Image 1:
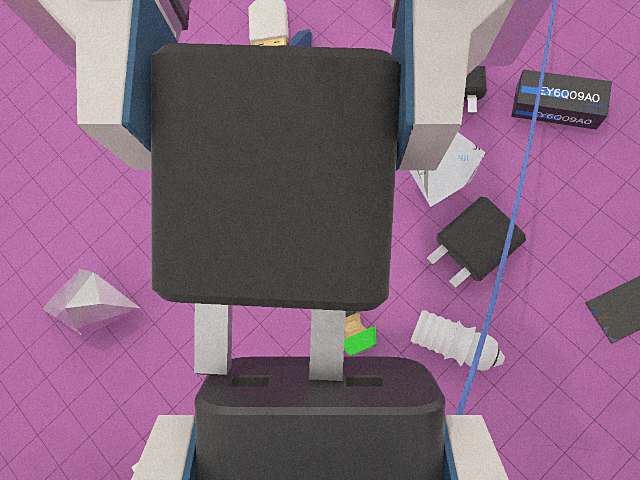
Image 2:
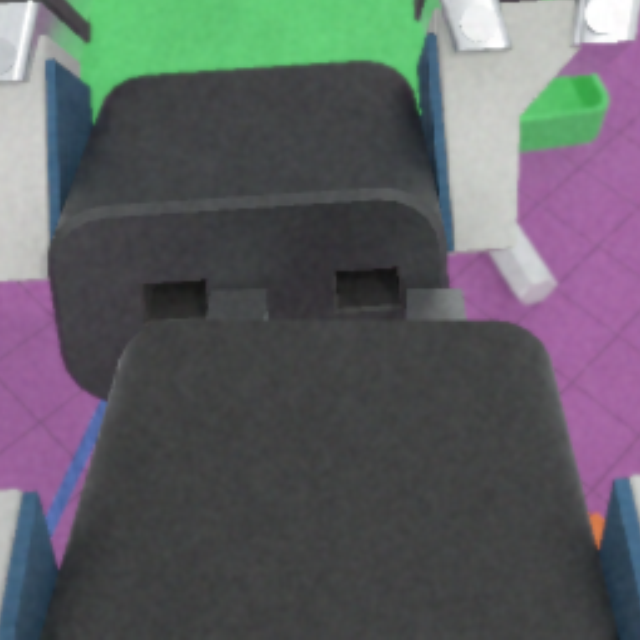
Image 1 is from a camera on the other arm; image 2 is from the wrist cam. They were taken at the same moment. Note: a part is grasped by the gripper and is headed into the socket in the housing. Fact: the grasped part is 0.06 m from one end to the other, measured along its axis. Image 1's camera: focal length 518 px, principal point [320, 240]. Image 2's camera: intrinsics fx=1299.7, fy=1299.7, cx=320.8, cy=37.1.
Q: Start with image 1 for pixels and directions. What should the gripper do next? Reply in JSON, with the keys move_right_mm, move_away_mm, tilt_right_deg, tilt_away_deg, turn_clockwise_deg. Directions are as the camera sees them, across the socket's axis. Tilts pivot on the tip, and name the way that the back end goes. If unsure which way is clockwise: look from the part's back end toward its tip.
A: {"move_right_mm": 7.3, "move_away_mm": -1.3, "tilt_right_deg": -2, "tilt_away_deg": 0, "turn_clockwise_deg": -3}

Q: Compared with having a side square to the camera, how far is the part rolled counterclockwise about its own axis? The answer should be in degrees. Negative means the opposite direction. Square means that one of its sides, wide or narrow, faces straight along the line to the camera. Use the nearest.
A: -8

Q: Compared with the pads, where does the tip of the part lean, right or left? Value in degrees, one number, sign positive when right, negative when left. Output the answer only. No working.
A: -2
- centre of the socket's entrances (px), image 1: [307, 380]
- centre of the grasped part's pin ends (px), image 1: [269, 375]
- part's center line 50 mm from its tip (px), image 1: [276, 111]
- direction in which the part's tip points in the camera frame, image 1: [-0.04, 0.99, 0.12]
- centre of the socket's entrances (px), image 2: [271, 296]
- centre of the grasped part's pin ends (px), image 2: [336, 301]
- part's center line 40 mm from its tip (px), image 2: [331, 556]
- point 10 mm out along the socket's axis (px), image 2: [269, 346]
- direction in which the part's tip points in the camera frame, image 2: [0.02, -0.35, 0.94]
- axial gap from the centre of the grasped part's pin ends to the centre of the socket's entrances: 0.7 mm
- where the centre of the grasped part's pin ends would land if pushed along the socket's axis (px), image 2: [336, 298]
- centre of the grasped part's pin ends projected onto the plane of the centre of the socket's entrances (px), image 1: [269, 378]

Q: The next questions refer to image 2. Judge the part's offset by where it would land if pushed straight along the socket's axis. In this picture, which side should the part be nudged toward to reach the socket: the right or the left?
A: It should be nudged toward the left.

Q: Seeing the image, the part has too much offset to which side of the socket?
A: The right

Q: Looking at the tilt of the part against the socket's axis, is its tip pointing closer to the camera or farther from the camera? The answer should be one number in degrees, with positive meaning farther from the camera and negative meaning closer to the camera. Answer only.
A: 0
